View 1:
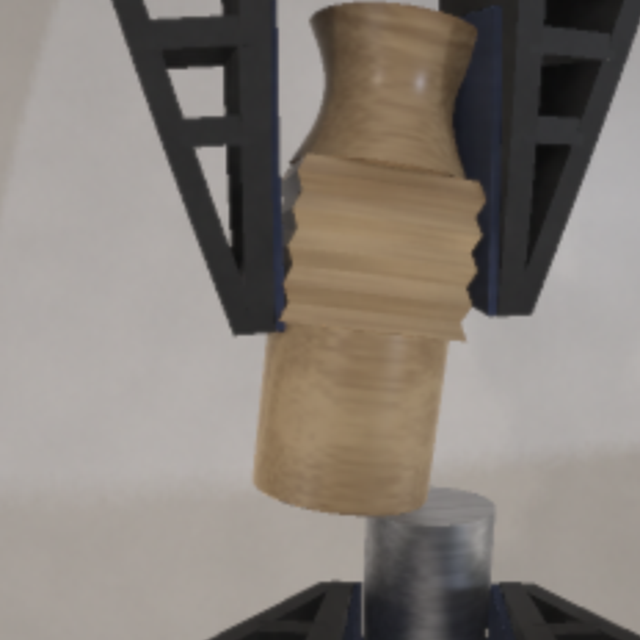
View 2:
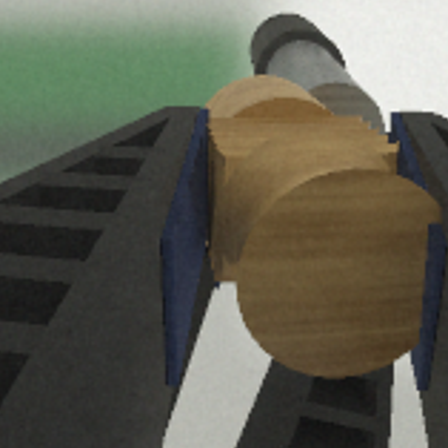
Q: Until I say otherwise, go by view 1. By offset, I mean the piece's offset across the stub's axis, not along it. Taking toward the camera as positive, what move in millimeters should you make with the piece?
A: -4 mm
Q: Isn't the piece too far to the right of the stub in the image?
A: No
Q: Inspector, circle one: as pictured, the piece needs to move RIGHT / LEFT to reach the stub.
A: Right
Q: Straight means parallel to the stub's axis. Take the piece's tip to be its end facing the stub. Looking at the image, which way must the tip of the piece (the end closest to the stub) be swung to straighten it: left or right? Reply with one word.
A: right
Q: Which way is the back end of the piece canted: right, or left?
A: It's canted right.
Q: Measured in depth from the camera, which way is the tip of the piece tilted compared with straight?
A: Toward the camera
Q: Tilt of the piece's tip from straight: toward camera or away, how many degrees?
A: Toward, 2°
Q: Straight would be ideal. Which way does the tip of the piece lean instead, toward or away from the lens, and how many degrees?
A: Toward the lens, 2°
